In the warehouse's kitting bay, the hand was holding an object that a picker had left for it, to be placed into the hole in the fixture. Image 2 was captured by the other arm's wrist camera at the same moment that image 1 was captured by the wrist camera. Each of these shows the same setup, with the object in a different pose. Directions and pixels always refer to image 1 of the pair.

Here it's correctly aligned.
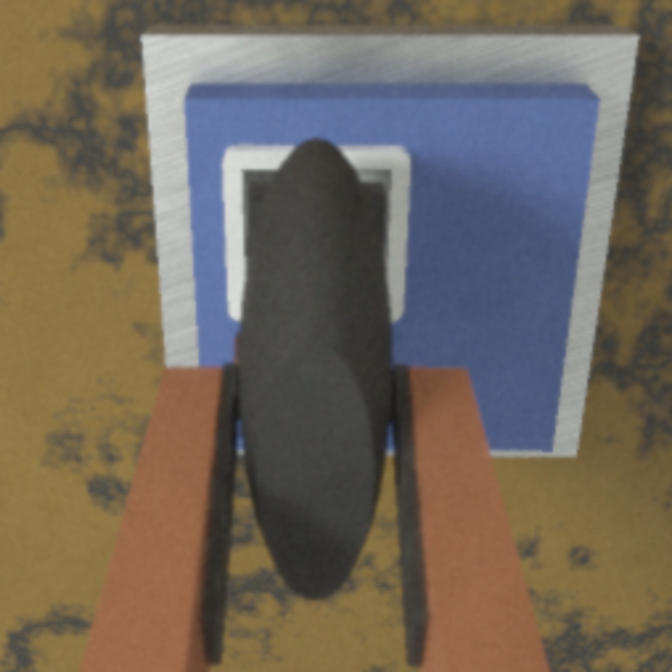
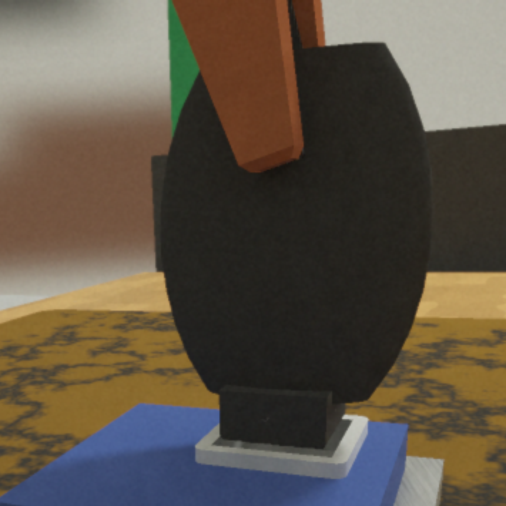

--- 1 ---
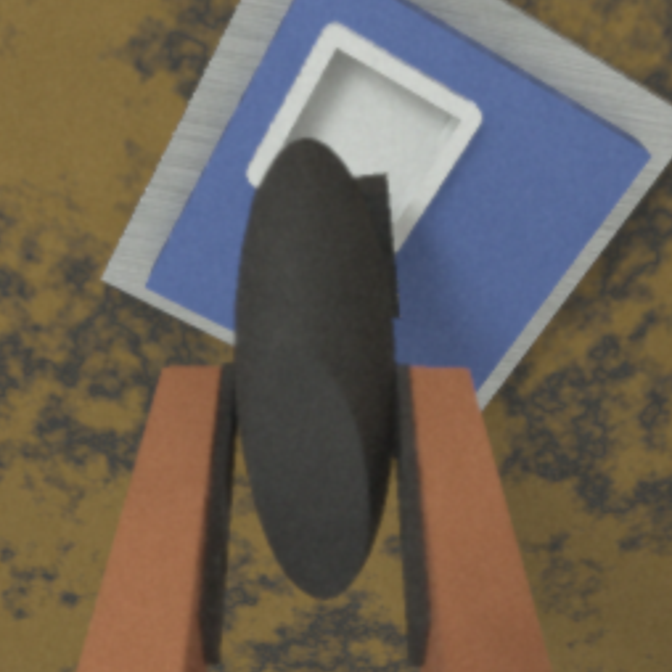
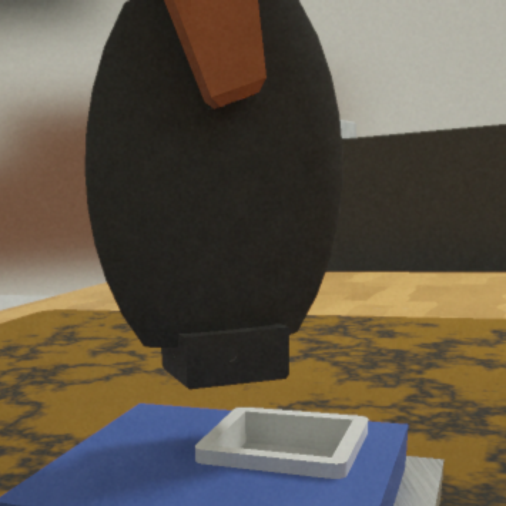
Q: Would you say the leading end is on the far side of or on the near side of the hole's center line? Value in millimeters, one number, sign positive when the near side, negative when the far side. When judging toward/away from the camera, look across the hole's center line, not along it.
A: -12.2
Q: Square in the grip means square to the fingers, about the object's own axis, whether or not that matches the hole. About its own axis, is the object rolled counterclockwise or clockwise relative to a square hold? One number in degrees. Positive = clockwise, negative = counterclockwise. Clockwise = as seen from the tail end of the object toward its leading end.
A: -7.3
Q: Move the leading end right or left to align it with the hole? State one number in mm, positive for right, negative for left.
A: 6.6
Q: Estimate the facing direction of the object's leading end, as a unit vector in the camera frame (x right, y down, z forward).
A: [0.06, -0.50, 0.86]
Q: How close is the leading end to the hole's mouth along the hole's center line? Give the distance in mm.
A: 12.7 mm
